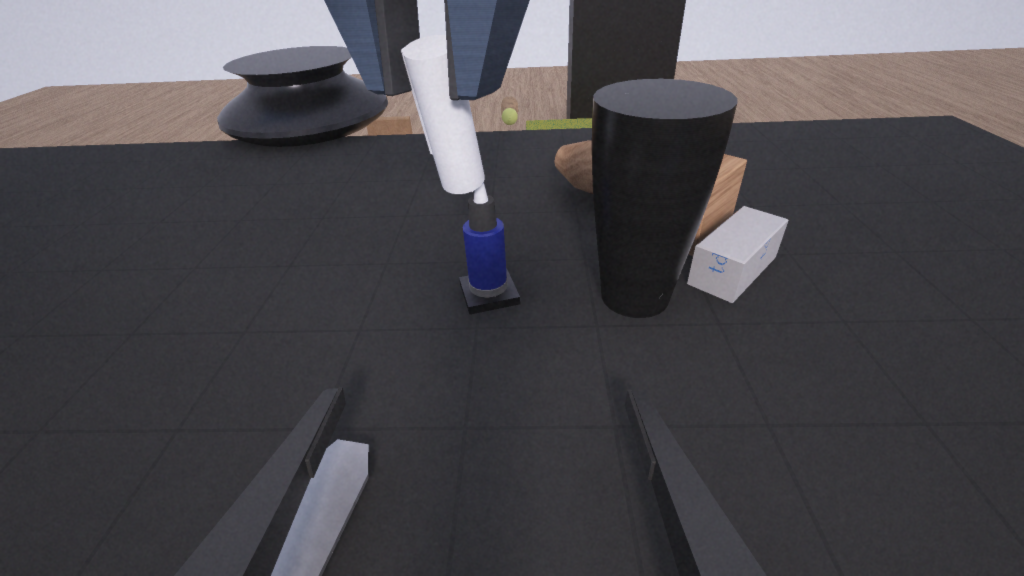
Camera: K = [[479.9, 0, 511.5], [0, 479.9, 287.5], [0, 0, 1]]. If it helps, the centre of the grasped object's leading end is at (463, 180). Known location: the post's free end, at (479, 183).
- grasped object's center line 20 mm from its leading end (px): (449, 123)
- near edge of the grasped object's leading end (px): (465, 194)
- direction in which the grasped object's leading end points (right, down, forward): [0.13, 0.64, 0.76]
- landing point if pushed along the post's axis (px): (463, 185)
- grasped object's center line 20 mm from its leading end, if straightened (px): (456, 116)
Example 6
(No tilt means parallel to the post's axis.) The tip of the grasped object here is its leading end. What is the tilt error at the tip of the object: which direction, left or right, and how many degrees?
Right, 6.3°
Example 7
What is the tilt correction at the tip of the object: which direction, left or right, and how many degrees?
Left, 6.3°
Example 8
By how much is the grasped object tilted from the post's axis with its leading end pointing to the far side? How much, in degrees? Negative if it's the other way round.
+12.0
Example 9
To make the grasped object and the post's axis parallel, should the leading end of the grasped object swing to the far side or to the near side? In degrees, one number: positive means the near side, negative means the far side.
+12.0
